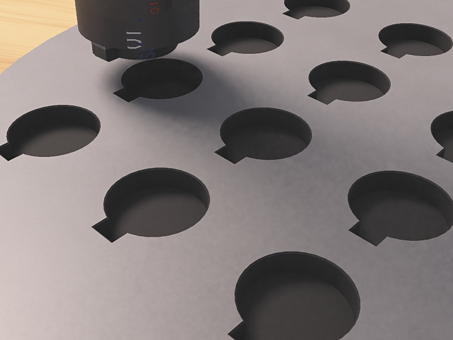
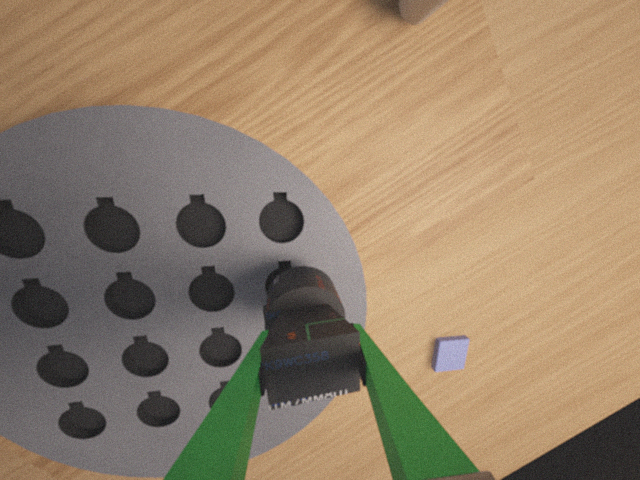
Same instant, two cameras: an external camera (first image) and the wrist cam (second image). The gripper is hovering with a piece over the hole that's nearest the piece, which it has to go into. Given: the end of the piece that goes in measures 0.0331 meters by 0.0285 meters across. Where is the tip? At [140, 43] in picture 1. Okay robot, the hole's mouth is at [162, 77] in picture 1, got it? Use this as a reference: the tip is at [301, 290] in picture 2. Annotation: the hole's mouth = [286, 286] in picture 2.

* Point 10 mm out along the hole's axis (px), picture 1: [160, 53]
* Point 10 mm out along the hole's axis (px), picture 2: [286, 292]
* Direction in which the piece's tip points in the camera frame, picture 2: [-0.18, -0.29, 0.94]
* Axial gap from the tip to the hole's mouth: 10.3 mm
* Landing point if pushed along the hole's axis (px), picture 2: [300, 284]
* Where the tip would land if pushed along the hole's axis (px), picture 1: [142, 68]
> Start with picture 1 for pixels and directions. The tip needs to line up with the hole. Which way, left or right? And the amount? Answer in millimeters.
Right, 7.0 mm
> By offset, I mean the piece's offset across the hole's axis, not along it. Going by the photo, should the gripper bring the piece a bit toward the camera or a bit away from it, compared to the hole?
A bit toward the camera, 7.5 mm.
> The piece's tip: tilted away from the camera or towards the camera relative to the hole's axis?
Towards
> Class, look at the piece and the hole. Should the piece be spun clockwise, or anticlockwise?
clockwise
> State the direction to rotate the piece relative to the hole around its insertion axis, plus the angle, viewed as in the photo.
clockwise, 2°
